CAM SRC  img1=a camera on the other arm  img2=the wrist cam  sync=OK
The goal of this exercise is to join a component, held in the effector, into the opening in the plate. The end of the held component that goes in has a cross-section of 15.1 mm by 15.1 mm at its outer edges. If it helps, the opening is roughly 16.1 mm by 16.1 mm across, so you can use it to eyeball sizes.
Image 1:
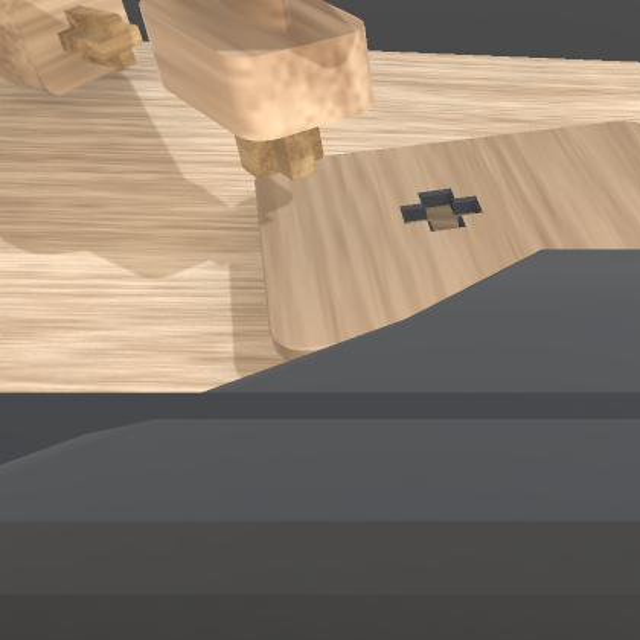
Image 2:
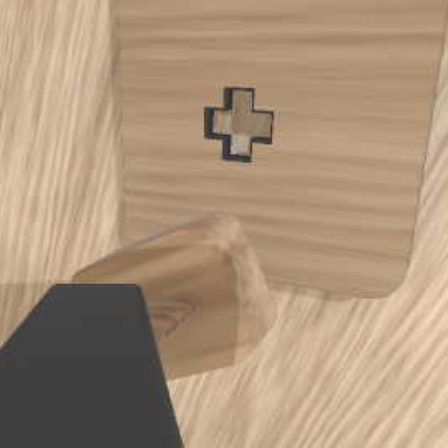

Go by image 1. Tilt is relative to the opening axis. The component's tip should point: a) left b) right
b
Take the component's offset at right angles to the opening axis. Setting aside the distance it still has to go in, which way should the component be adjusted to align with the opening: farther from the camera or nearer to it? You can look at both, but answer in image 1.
Farther
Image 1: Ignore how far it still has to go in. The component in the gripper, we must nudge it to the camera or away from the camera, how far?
Away from the camera, 3.5 mm.
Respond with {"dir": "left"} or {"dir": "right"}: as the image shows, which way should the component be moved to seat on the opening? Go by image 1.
{"dir": "right"}
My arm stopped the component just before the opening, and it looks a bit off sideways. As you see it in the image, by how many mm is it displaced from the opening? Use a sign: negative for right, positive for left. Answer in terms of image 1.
+30.4 mm
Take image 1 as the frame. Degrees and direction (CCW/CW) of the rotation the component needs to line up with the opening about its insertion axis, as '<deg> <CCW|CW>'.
28 CW
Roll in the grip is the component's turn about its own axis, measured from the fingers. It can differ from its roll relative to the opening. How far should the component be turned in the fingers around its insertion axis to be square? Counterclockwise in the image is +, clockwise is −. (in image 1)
-29°
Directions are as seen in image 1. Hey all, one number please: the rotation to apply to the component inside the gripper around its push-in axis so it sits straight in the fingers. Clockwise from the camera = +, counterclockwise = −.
29°
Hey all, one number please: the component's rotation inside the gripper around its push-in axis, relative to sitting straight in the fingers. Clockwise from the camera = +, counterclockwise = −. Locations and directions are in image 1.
-29°
